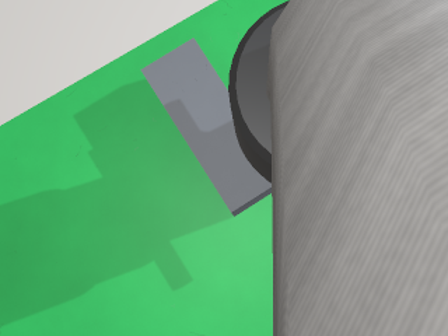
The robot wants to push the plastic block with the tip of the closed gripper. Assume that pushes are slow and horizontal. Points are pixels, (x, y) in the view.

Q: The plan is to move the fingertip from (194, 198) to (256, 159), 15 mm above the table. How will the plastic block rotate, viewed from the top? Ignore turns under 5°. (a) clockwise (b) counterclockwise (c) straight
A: b

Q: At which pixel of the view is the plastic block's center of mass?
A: (215, 131)

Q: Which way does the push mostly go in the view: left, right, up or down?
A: right
